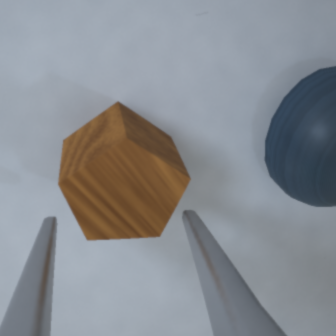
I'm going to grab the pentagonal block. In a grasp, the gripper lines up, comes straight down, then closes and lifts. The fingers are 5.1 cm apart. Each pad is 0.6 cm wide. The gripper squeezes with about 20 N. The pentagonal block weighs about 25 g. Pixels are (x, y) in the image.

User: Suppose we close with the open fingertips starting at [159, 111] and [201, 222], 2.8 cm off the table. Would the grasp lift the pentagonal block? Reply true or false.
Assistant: false
